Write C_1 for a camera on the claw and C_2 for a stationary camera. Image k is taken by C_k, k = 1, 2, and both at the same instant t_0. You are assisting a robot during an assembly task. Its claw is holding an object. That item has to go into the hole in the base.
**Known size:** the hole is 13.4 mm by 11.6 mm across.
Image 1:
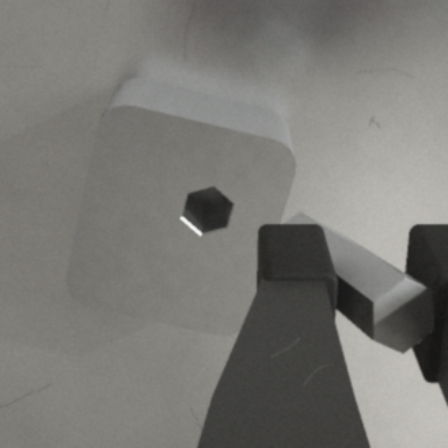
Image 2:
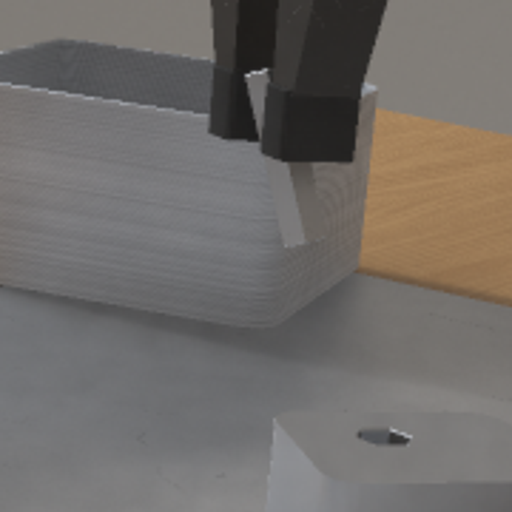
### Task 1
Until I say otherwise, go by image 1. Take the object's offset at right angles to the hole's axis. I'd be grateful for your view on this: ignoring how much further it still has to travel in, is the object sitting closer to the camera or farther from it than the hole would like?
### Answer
closer
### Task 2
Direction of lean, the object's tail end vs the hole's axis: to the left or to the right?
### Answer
right
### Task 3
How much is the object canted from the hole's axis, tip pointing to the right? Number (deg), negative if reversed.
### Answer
-17.5
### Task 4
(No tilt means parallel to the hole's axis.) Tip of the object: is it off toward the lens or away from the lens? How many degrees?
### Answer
Away from the lens, 10.7°
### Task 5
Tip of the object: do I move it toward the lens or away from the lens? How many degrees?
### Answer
Toward the lens, 10.7°
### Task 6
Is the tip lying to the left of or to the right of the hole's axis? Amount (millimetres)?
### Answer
right, 19.9 mm
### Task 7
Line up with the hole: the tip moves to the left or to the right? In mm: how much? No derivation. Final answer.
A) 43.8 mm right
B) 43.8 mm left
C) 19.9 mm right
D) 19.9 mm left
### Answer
D
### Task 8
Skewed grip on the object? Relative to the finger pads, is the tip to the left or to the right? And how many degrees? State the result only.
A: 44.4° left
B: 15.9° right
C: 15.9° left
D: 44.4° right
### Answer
C
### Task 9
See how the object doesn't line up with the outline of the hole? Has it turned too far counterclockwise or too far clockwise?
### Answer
counterclockwise
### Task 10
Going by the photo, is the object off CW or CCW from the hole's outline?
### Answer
It's off 13.9° CCW.
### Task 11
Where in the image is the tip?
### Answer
[300, 240]
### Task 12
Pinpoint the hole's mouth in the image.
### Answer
[207, 211]
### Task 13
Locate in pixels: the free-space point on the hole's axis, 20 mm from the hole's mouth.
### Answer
[204, 250]
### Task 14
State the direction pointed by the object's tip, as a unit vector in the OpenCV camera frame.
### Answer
[-0.27, -0.13, 0.95]
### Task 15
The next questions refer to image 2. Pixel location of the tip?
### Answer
[306, 241]
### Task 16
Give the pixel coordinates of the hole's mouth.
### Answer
[384, 436]
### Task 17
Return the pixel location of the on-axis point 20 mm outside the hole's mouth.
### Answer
[393, 352]
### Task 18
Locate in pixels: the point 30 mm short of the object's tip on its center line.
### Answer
[276, 108]
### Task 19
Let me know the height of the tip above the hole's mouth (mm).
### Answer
41.2 mm
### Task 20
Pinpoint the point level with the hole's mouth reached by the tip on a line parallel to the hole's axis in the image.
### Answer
[289, 415]
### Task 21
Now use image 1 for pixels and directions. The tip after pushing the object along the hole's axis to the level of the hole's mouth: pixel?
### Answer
[285, 159]
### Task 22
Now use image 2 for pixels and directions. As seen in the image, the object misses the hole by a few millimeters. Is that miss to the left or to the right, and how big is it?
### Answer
To the left, 22.4 mm
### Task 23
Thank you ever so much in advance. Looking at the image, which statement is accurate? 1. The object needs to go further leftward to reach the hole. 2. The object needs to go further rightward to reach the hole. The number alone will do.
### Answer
2
